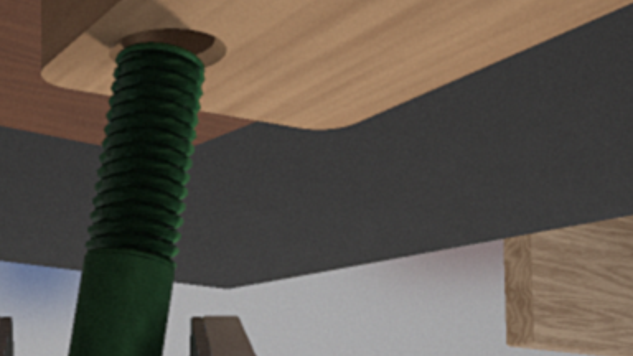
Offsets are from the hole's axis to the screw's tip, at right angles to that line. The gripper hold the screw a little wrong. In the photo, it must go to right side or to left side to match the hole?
Right side
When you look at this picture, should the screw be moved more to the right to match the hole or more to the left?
right
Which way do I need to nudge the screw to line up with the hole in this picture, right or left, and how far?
Right, 1.1 mm
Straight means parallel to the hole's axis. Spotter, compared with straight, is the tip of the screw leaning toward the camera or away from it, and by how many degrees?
Away from the camera, 4.5°
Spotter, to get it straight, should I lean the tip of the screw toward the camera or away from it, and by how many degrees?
Toward the camera, 4.5°
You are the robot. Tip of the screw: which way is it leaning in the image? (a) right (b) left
a
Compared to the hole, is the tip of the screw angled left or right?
Right.
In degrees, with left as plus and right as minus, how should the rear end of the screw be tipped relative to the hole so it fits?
-8.6°
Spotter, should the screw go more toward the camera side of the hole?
No
